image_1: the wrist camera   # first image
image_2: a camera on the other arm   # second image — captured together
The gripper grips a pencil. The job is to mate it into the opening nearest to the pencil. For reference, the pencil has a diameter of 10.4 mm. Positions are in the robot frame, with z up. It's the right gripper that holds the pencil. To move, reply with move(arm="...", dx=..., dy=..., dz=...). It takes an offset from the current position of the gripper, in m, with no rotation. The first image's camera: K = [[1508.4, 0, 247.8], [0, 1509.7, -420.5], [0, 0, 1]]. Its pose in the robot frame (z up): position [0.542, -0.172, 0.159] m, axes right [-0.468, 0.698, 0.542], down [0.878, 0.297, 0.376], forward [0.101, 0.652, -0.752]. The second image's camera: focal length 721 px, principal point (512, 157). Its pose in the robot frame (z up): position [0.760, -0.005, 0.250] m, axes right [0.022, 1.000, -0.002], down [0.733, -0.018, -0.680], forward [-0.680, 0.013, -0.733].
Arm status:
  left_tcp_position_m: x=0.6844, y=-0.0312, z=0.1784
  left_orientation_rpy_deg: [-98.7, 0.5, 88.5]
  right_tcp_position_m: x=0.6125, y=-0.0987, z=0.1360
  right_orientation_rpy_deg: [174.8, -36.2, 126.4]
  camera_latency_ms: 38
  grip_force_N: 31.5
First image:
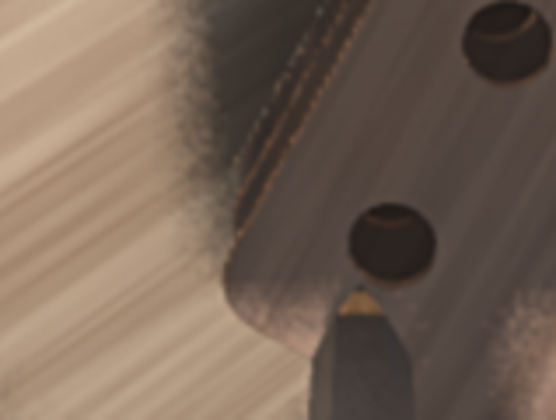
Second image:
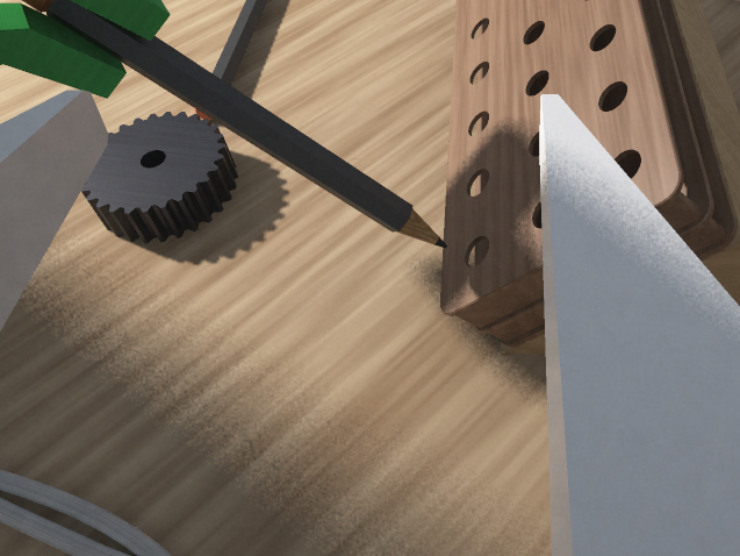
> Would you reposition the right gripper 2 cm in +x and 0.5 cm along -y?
move(arm="right", dx=0.0200, dy=-0.0050, dz=0.0000)
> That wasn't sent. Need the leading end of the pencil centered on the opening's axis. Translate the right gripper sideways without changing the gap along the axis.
move(arm="right", dx=-0.0018, dy=0.0025, dz=0.0023)
